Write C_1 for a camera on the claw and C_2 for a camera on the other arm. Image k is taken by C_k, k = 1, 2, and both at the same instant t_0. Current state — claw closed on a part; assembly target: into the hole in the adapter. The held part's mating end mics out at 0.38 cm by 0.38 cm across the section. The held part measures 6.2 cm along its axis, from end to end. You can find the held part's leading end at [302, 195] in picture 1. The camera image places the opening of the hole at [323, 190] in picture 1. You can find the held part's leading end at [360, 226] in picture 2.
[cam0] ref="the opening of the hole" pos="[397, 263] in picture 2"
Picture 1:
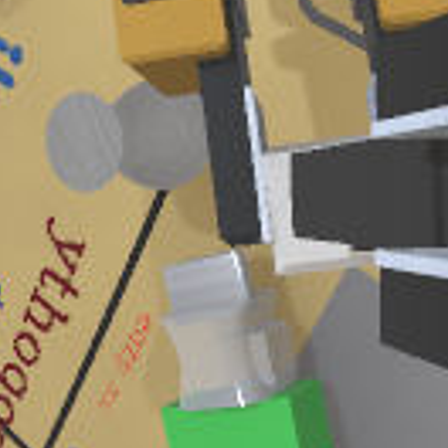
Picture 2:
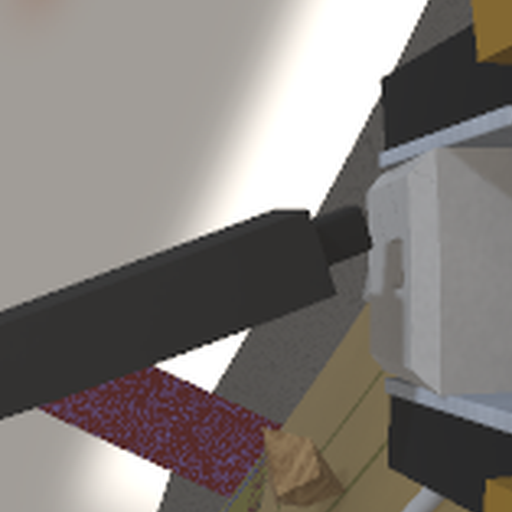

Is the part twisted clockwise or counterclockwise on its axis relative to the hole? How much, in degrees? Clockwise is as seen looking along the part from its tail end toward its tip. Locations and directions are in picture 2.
Unclear from this view: probably between 24° clockwise and 7° counterclockwise. I'd look again from closer, or from another side.
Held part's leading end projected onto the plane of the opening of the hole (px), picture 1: [302, 192]
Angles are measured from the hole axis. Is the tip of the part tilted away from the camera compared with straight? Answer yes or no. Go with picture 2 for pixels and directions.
yes
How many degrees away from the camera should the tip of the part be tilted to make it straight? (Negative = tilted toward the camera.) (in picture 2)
-5°
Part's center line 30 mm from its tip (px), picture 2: [22, 353]
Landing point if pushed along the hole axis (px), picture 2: [396, 225]
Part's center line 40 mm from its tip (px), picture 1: [420, 191]
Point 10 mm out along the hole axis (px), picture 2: [280, 265]
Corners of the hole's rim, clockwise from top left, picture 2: [390, 239], [402, 237], [403, 289], [391, 288]
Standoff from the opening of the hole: 3.1 mm
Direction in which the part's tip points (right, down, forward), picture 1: [0.00, 0.01, 1.00]
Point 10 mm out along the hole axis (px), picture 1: [324, 197]
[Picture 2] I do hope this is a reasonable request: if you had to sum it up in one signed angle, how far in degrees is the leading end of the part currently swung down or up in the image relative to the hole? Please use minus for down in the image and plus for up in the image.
+19°
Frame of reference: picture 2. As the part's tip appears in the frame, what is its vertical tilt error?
Tip tilted up
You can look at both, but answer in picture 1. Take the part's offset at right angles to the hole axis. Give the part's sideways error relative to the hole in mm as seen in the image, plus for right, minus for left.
-3.1 mm
